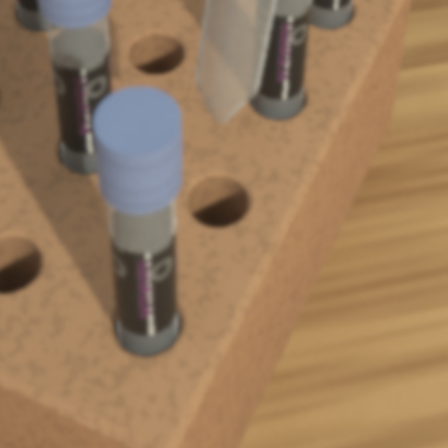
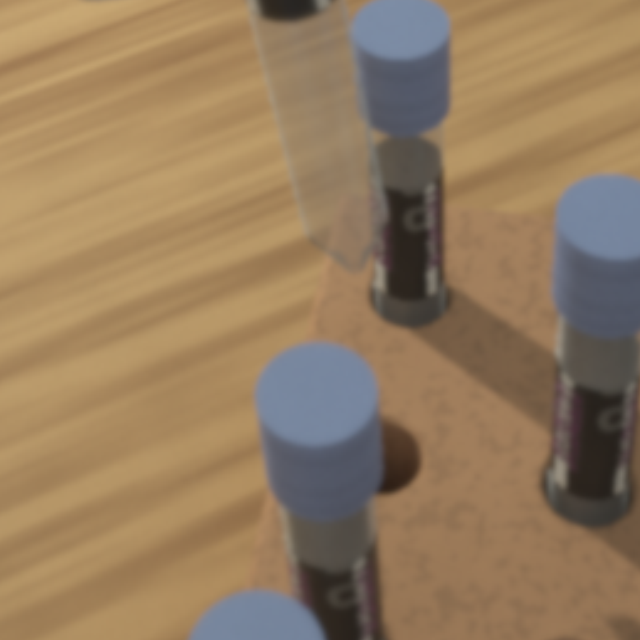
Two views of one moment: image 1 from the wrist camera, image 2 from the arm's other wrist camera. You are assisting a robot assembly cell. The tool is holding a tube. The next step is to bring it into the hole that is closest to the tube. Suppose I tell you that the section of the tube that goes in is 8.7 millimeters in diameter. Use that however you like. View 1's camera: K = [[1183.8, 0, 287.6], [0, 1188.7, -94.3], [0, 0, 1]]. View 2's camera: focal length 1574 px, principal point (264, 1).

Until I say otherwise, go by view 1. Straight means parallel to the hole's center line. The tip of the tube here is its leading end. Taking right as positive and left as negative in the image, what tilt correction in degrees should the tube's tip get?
6°
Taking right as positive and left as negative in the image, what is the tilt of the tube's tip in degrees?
-6°
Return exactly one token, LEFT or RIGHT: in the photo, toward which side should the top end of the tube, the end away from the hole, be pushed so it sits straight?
LEFT
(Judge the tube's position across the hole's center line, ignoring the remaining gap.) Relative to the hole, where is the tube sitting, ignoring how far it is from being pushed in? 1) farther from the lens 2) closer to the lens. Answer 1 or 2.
2
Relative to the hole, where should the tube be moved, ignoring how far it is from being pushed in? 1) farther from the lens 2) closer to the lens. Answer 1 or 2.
1
